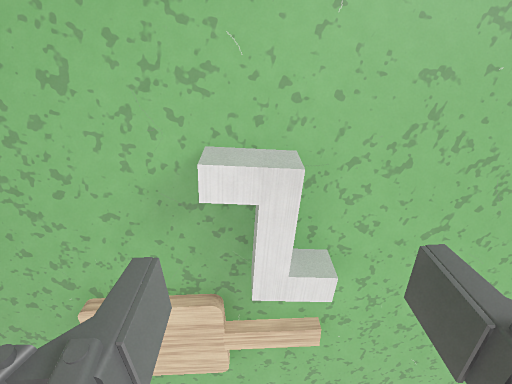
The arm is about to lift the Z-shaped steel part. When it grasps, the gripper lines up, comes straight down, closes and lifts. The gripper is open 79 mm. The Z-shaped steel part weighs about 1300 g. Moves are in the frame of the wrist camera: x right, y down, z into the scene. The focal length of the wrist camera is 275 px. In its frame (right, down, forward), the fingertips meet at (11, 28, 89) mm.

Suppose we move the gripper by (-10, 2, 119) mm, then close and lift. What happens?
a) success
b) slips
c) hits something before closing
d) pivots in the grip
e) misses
a

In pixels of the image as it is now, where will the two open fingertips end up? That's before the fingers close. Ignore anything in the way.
(204, 234) and (308, 229)

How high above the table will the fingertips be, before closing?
18 mm

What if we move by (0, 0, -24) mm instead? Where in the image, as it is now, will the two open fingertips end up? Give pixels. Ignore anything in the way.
(132, 317) and (467, 302)

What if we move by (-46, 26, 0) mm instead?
(22, 362) and (267, 351)
